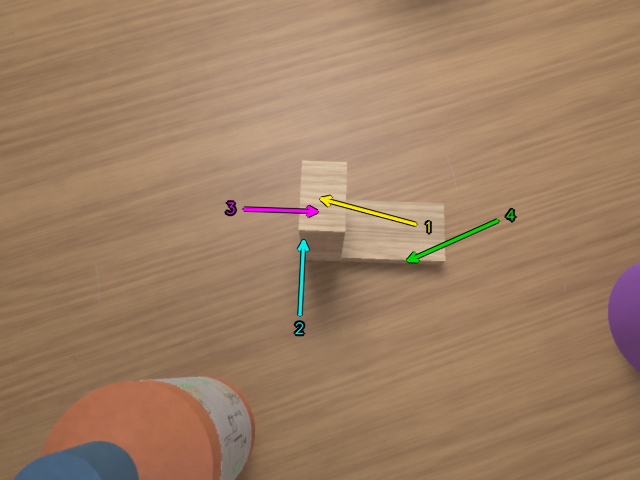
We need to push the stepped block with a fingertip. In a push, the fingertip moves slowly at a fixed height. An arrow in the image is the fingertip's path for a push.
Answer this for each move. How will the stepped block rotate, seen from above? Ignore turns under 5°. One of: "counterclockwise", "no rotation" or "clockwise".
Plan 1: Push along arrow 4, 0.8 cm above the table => clockwise
